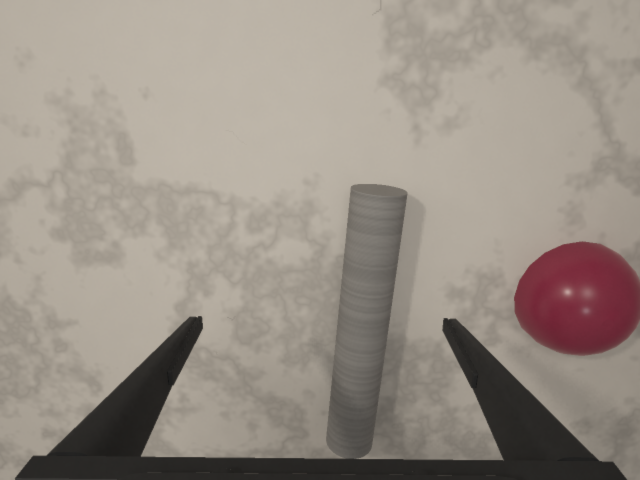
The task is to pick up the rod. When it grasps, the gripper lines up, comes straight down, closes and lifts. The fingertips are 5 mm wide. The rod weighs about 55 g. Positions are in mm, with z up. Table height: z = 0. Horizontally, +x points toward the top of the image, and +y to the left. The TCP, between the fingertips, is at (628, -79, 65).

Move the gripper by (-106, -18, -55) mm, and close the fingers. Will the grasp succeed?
No.

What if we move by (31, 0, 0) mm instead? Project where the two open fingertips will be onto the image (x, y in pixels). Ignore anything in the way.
(194, 234) and (450, 235)

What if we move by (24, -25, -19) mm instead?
(280, 236) and (504, 238)
